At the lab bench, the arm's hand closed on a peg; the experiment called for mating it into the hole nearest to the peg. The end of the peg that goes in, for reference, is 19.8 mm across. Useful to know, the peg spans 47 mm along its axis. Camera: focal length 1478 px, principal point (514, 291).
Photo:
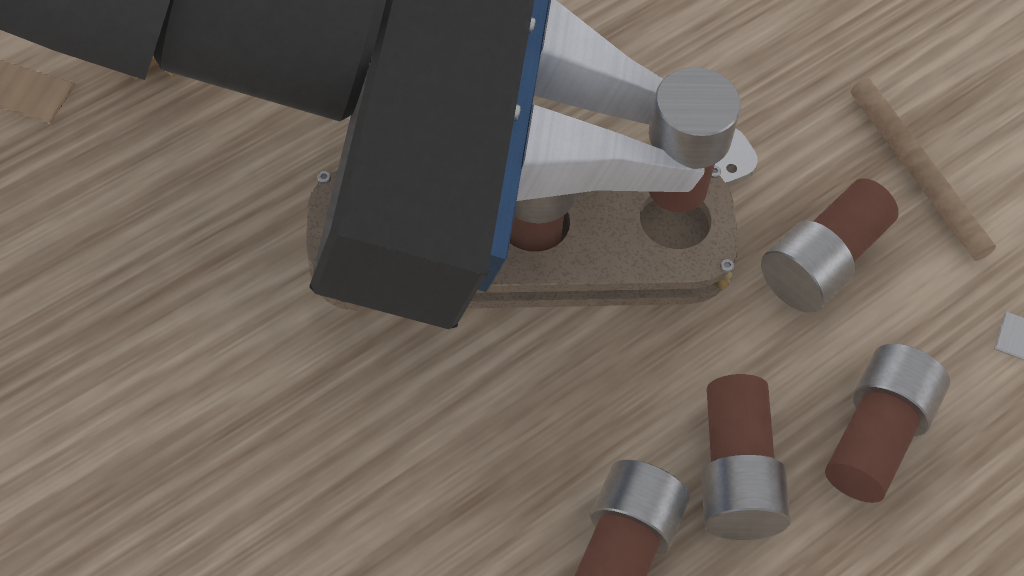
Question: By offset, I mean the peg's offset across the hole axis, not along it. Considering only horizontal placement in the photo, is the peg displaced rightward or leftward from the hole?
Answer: It's displaced leftward.
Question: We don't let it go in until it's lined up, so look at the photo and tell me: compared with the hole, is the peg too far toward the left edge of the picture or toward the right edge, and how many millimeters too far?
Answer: Toward the left edge, 2 mm
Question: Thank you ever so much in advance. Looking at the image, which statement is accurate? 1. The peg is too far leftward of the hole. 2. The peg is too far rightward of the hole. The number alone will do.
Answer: 1
